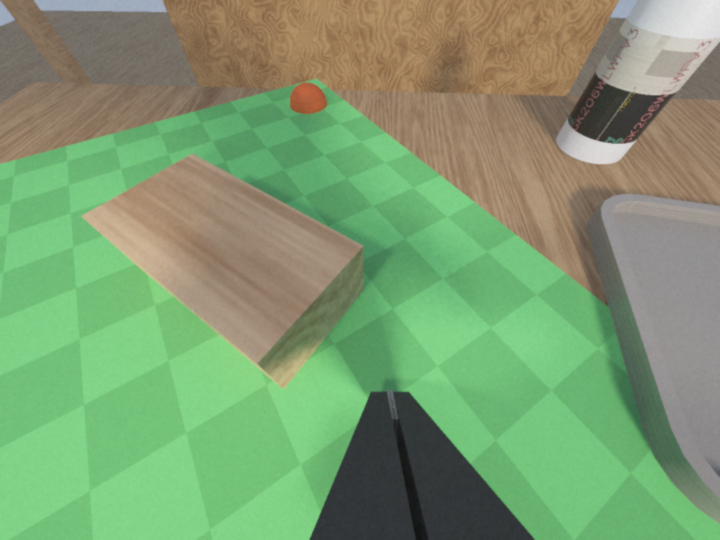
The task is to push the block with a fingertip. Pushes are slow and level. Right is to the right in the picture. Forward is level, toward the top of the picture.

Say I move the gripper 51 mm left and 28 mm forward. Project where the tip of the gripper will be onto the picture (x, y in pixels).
[267, 331]

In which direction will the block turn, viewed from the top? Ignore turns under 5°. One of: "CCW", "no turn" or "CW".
CW
